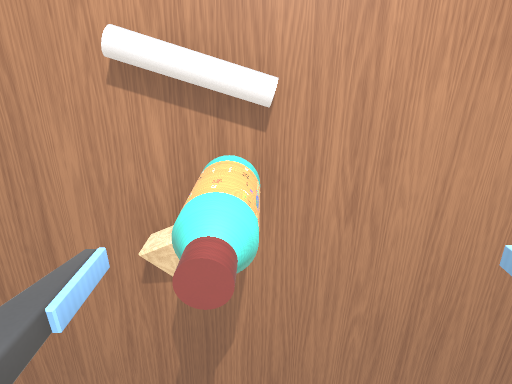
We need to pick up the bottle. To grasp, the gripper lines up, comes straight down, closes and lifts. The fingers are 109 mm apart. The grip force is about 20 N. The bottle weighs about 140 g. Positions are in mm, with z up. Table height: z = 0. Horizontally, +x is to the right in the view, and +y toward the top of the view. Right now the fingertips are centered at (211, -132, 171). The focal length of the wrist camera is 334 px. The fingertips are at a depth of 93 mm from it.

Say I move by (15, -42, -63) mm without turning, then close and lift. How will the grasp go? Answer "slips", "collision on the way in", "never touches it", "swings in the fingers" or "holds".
collision on the way in

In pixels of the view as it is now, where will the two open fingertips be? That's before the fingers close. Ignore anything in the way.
(205, 258) and (423, 257)
